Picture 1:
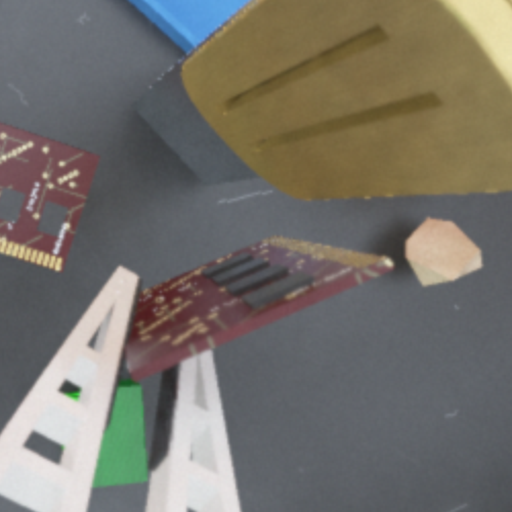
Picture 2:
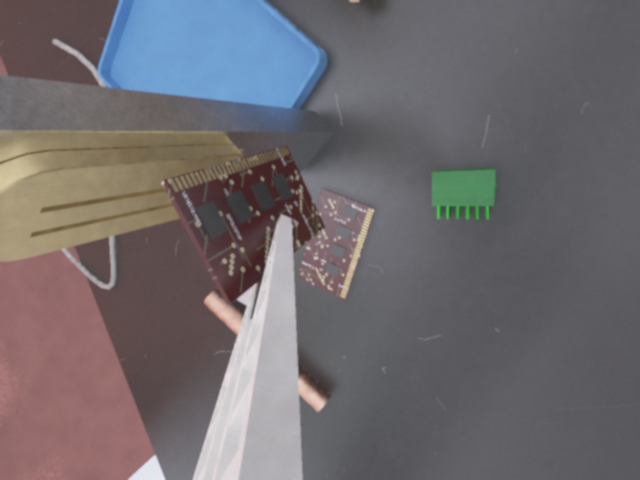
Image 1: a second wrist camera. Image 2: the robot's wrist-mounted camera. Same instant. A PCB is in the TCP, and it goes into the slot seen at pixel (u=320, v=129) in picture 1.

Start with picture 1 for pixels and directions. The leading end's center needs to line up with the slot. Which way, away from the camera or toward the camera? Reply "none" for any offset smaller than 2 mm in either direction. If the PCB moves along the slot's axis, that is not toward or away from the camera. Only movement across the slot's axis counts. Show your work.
Picture 1: leading end at (321, 247), slot at (320, 129)
Picture 2: leading end at (237, 159), slot at (154, 191)
Let g be the gap along the axis, d the offset away from picture 1's camera, and s the offset to the right in picture 1
s ≈ 13.5 mm
In picture 1 it looks 14.4 mm out along the axis: 0.94 g + 0.35 d - 0.02 s = 14.4
In picture 2 it looks 27.7 mm across the axis (right is positive): 0.85 d + 0.53 s = 27.7
Solving: g = 6.6 mm, d = 24.2 mm
Final answer: toward
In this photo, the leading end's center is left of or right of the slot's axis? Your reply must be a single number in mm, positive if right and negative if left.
13.5
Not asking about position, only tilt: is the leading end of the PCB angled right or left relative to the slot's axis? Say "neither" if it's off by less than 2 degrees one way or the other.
right
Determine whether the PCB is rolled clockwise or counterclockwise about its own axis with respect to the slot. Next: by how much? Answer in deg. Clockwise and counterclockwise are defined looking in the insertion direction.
counterclockwise, 2 degrees
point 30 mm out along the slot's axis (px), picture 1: (177, 271)
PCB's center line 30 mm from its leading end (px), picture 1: (164, 314)
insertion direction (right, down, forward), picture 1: [0.69, -0.71, 0.13]
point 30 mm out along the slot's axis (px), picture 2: (213, 262)
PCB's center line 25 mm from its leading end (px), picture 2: (270, 225)
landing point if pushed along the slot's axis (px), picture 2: (225, 145)
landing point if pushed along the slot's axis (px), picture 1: (346, 221)
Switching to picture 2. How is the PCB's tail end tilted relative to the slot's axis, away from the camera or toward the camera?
away
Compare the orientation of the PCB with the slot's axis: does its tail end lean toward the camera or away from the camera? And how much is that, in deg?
away, 18 degrees
